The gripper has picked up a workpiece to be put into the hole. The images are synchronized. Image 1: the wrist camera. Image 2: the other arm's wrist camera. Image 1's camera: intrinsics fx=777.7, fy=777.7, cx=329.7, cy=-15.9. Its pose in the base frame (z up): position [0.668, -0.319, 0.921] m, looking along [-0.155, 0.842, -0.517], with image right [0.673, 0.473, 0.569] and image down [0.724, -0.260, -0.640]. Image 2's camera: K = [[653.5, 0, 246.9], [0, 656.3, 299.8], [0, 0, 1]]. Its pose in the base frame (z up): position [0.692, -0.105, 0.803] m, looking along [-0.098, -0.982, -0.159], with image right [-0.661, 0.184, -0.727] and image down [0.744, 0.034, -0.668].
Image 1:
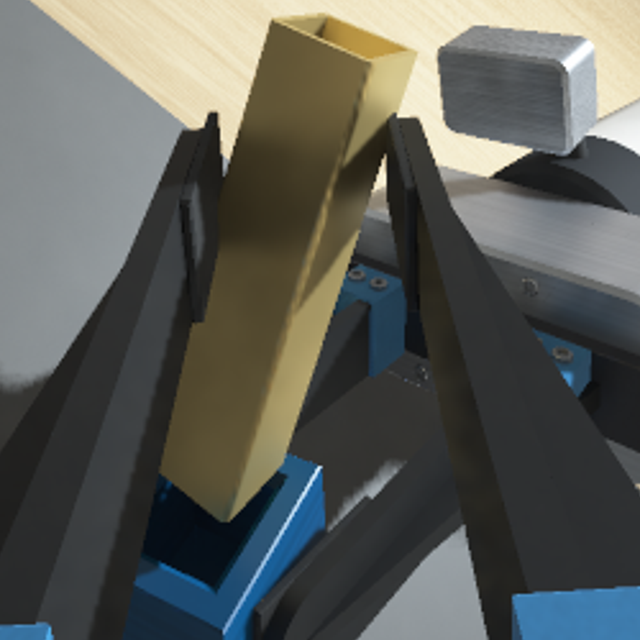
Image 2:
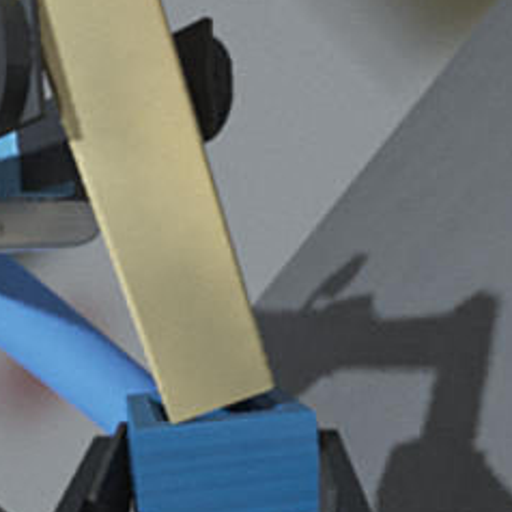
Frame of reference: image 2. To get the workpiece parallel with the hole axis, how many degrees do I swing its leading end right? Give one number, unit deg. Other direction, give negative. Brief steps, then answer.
Leading end at [215, 383]
50 mm back along its center line: [130, 126]
If it were straight, that would be at [199, 120]
The difference has a component of 65.7 px left
At about 5.62 px/mm, that's 65.7 / 5.62 = 11.7 mm
Its rear end leans asin(11.7 / 50) = 14° that way, so its leading end points right
Answer: -14
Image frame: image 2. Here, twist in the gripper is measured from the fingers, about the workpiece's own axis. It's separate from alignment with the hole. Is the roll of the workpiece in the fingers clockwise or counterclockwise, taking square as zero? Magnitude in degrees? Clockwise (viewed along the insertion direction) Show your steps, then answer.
Across its leading end, its midline runs from [165, 401] to [263, 366]
Square in the fingers, that would run from [175, 410] to [251, 359]
So it's rolled about 30° clockwise
Answer: clockwise, 30 degrees
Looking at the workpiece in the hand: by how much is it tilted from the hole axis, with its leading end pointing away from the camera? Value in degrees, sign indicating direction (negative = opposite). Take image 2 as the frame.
15
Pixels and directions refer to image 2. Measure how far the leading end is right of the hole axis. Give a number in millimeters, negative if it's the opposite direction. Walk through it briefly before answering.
Leading end at [215, 383], hole at [211, 401]
Gap along the axis ≈ 4.8 mm
Pushed straight in, it lands at [216, 408]
Its miss has a component of 4.6 px right
Scale that way ≈ 5.04 px/mm
Offset = 4.6 / 5.04 = 0.9 mm
Answer: 0.9
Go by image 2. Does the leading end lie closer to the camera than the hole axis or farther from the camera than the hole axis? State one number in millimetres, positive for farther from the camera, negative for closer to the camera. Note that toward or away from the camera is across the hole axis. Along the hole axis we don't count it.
-6.0
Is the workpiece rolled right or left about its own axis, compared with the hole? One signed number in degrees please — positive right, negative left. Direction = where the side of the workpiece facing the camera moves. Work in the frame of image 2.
-3
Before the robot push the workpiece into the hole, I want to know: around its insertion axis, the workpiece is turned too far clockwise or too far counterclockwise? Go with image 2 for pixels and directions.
Too far clockwise
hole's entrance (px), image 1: [198, 505]
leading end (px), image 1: [214, 458]
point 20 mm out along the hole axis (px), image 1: [187, 414]
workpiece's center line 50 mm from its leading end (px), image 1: [289, 219]
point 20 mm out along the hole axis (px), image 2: [205, 303]
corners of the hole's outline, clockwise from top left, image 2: [157, 397], [248, 387], [272, 407], [166, 418]
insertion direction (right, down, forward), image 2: [0.05, 1.00, 0.06]
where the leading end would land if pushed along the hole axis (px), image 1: [217, 479]
